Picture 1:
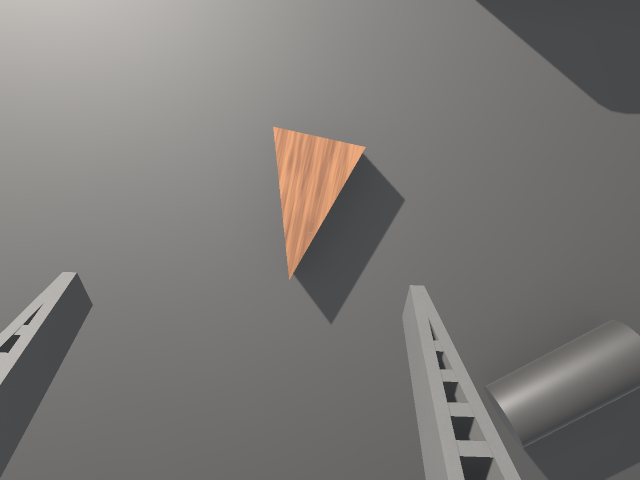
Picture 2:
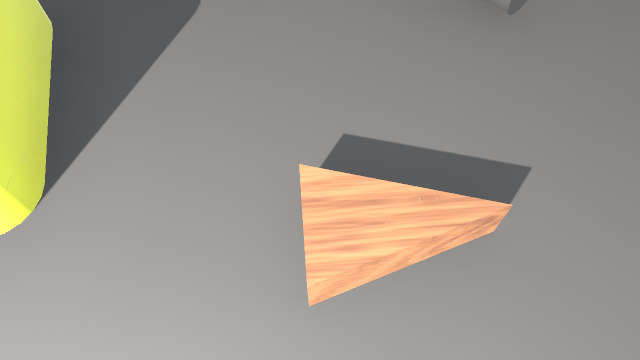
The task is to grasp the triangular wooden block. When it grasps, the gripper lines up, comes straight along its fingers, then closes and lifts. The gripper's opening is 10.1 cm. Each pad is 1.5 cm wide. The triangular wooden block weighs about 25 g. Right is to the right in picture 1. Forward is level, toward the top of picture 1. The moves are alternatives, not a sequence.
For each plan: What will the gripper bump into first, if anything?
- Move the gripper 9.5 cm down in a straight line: Nothing
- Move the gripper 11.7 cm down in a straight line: The table
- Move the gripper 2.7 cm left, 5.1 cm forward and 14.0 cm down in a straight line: The triangular wooden block
